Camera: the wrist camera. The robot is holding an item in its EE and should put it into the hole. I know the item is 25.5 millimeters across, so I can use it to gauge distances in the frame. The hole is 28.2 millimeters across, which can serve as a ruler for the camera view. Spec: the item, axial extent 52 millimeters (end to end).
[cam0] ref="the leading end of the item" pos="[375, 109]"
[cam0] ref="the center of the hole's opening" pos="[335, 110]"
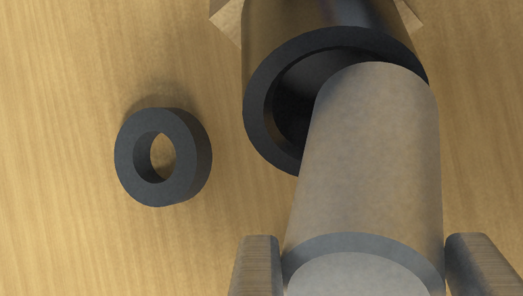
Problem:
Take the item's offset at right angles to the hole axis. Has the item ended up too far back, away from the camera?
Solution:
No
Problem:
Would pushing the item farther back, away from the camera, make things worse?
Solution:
No
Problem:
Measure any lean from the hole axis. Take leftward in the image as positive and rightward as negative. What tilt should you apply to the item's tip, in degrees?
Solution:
12.1°
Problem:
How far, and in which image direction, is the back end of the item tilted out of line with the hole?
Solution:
12.1° to the left
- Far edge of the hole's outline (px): [349, 157]
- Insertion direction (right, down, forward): [-0.01, -0.59, 0.81]
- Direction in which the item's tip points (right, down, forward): [0.21, -0.59, 0.78]
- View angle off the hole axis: 35.3°
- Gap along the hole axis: 5.3 mm
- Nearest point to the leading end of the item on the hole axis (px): [338, 123]
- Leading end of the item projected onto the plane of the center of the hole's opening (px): [371, 95]
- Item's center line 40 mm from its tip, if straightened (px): [417, 247]
